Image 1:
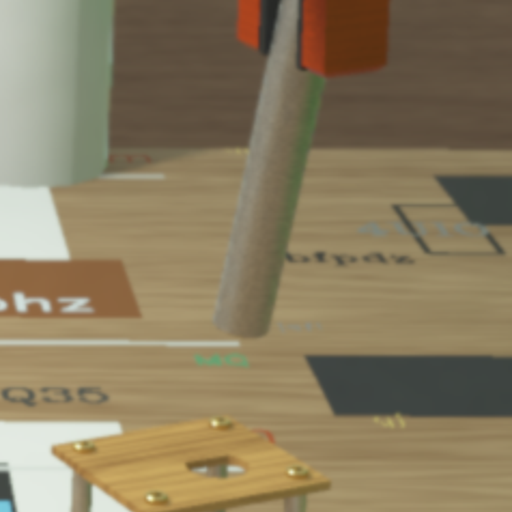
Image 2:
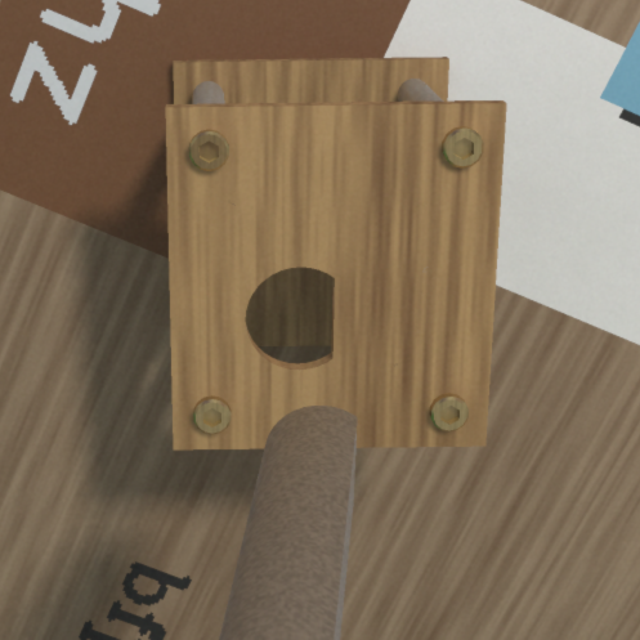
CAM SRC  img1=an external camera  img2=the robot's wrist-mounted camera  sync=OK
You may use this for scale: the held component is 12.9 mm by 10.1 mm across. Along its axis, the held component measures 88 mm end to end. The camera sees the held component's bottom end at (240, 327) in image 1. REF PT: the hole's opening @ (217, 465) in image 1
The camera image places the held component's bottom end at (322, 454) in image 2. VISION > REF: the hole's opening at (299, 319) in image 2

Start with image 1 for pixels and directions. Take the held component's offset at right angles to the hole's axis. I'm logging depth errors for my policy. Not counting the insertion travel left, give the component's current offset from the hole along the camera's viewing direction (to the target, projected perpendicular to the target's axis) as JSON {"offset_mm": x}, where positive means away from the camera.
{"offset_mm": 2.6}

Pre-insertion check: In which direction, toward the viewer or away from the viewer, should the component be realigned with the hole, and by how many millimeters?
Toward the viewer, 2.6 mm

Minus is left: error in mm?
3.5 mm

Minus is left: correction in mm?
-3.5 mm

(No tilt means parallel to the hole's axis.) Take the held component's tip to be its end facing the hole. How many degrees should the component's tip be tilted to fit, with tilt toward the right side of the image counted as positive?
8.2°

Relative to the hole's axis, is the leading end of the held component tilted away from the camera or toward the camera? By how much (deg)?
away, 5.5°

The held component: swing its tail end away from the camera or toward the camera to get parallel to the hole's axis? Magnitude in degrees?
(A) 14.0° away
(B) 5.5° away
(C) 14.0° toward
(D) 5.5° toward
B
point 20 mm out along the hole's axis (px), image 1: (221, 383)
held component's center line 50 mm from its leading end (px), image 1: (284, 124)
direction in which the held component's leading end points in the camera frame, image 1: [-0.13, 0.91, 0.40]
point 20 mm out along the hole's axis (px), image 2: (311, 374)
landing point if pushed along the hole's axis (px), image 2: (301, 349)
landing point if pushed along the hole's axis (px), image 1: (232, 462)
